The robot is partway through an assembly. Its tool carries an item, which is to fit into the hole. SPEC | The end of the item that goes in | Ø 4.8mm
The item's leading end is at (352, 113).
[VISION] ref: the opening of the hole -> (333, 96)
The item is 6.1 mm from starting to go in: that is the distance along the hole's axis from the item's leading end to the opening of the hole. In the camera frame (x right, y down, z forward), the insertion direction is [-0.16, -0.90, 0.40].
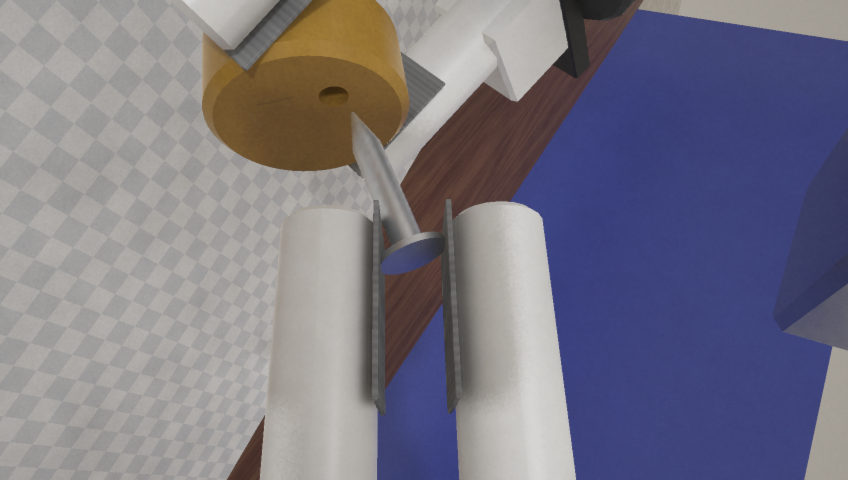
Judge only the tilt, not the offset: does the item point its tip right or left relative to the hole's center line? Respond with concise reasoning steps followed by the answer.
Tip at (352, 113)
20 mm back along its center line: (395, 214)
If it were straight, that would be at (367, 222)
The difference has a component of 29.4 px right
At about 6.69 px/mm, that's 29.4 / 6.69 = 4.4 mm
Its rear end leans asin(4.4 / 20) = 13° that way, so its tip points left
So: Left

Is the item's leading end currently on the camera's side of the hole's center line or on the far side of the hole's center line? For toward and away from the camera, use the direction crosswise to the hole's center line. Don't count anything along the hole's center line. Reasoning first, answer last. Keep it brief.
Tip at (352, 113), hole at (333, 96)
Gap along the axis ≈ 6.1 mm
Pushed straight in, it lands at (348, 83)
Its miss has a component of 11.2 px towards the camera
Scale that way ≈ 3.9 px/mm
Offset = 11.2 / 3.9 = 2.9 mm
So: Camera's side

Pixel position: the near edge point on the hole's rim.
(332, 86)

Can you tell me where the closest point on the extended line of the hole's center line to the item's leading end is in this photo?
(337, 125)
